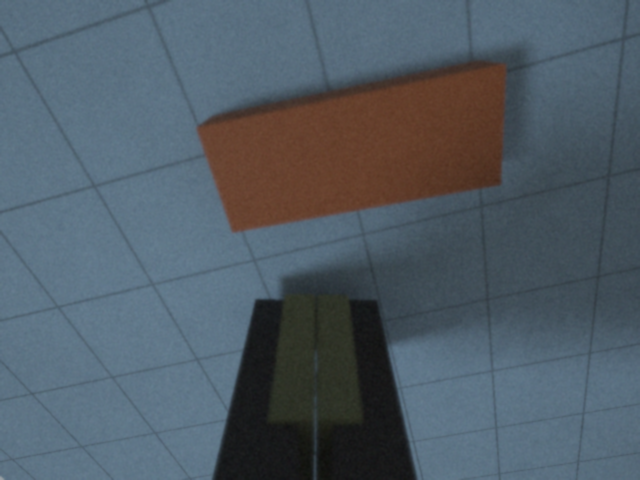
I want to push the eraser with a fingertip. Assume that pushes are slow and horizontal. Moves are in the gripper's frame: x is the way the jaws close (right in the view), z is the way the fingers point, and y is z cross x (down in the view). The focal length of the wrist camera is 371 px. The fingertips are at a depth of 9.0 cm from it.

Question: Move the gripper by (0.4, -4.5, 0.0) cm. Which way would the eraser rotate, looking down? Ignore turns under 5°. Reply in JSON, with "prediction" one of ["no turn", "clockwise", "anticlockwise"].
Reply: {"prediction": "clockwise"}

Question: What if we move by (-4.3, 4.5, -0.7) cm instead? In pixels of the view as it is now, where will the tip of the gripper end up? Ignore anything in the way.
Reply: (160, 472)
